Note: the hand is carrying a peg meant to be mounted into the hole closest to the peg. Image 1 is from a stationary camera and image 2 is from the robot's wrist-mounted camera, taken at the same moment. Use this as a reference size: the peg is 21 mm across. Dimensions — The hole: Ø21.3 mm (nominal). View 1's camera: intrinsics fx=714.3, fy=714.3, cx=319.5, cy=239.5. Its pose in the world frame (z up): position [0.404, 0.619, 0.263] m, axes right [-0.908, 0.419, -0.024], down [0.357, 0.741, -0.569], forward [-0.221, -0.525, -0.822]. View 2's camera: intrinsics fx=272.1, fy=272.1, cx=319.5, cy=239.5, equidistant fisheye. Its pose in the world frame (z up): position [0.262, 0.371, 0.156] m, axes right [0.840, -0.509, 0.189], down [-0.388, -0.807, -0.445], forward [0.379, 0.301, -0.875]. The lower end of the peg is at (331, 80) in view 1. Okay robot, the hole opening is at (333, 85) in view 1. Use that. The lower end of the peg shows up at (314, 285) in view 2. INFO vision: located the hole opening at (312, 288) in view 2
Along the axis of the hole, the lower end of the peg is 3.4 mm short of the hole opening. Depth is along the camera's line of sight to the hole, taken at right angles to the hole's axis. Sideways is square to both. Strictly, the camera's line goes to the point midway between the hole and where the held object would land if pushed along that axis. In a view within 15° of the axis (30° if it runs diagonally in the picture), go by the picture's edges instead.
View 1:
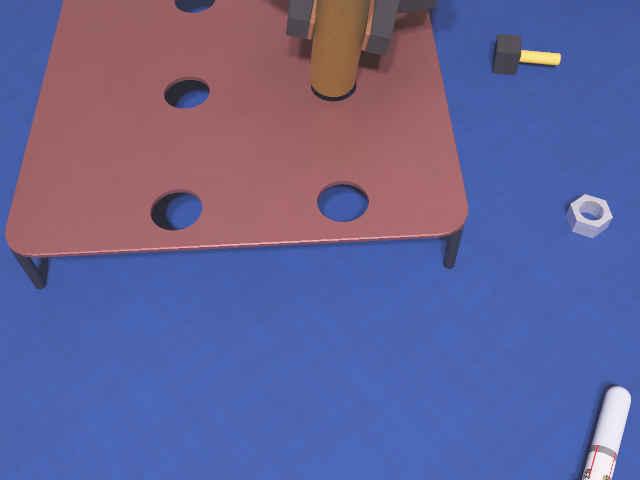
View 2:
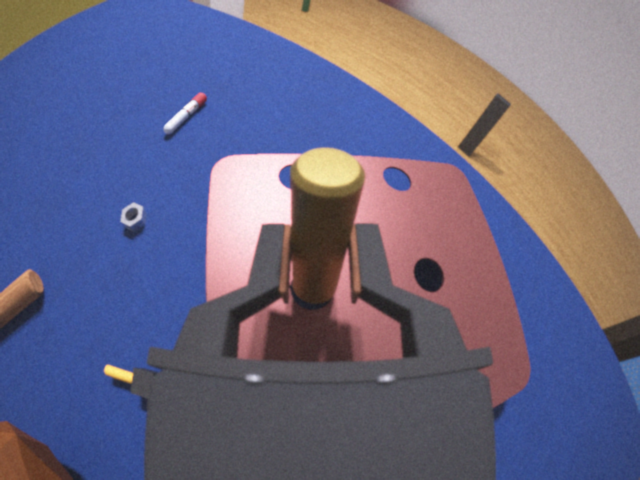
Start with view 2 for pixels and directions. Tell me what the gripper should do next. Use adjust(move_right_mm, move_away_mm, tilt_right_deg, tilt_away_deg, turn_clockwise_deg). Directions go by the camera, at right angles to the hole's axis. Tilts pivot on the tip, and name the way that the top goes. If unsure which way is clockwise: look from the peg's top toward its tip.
adjust(-0.3, -1.1, 11, -6, 0)
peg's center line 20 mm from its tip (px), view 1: (336, 52)
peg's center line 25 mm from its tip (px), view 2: (318, 255)
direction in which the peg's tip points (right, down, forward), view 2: [-0.07, 0.60, 0.80]
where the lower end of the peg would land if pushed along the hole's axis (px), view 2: (313, 287)
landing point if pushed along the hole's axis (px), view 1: (332, 86)
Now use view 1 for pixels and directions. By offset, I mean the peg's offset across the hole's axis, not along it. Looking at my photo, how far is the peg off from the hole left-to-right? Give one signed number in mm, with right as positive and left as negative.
-0.8 mm
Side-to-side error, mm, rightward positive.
-0.8 mm
